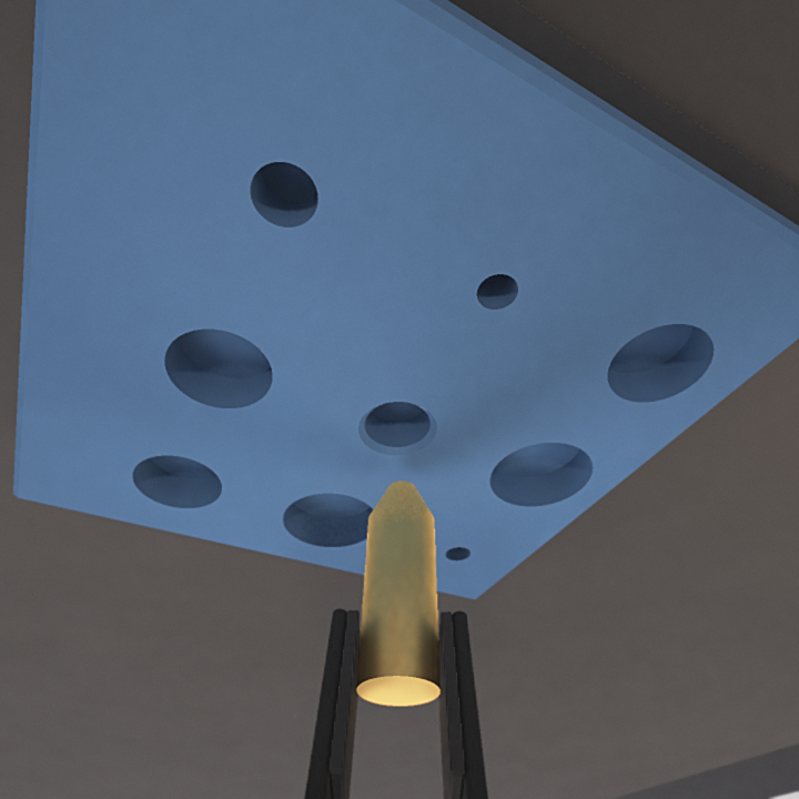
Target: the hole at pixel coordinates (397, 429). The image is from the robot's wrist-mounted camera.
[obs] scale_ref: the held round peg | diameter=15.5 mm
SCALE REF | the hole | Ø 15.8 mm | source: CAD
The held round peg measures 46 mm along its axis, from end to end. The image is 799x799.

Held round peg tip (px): (402, 489)
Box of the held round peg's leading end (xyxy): [387, 480, 416, 498]
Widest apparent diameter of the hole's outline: 66 px
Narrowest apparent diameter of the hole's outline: 45 px
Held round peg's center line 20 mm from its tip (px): (400, 563)
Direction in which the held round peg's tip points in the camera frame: [0.01, -0.68, 0.73]
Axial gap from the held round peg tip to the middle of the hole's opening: 6.2 mm
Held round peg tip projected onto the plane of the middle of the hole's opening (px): (401, 469)
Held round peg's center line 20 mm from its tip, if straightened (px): (404, 563)
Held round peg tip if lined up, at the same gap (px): (398, 449)
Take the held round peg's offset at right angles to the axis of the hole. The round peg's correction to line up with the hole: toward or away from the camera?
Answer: Toward
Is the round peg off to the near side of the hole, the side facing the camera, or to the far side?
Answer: far
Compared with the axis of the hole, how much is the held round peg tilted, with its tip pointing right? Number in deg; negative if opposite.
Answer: 3
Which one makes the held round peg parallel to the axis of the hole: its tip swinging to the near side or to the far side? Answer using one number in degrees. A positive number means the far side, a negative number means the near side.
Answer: 0
